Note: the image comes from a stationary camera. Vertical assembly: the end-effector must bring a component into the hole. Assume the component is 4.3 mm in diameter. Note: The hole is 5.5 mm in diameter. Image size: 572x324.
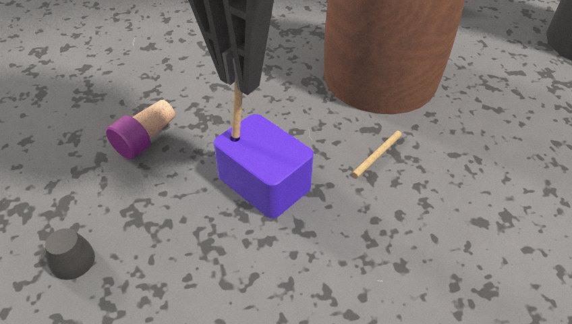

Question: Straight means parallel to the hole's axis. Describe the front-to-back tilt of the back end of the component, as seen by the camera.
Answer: Leaning away from the camera
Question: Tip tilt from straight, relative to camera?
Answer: 7° toward the camera.
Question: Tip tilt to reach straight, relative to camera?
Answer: 7° away from the camera.
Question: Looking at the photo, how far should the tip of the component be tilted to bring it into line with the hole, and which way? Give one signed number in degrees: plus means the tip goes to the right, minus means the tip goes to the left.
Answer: 7°
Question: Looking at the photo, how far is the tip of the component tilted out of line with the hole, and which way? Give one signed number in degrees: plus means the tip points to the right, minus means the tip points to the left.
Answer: -7°
